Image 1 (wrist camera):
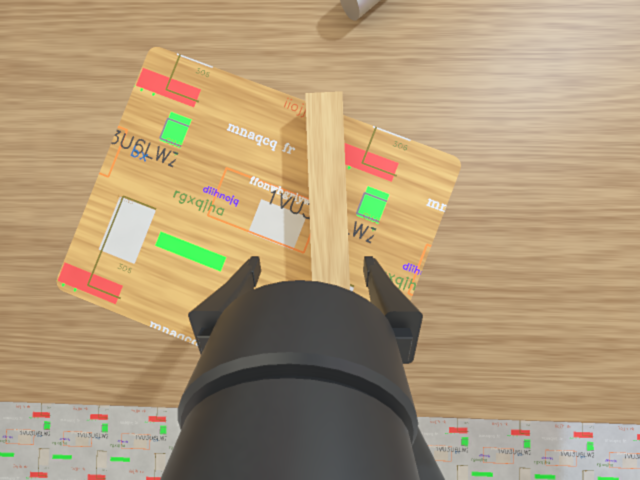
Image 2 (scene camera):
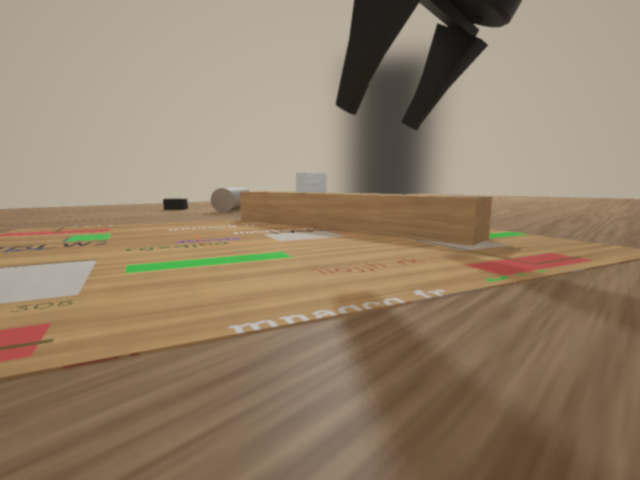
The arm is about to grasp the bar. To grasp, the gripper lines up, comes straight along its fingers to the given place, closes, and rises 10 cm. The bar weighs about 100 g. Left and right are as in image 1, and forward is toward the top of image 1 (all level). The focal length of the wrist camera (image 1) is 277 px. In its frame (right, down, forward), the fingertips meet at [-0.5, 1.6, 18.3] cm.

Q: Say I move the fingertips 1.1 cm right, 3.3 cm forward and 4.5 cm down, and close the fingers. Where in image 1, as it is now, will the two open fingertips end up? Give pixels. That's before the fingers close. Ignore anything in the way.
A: [287, 220] and [369, 219]

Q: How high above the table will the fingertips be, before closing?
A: 2.9 cm

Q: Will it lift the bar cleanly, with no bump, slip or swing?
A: No

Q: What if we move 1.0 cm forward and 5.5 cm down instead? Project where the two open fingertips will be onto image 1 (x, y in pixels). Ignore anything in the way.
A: [275, 248] and [354, 248]

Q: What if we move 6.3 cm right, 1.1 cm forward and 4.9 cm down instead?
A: [349, 246] and [431, 246]
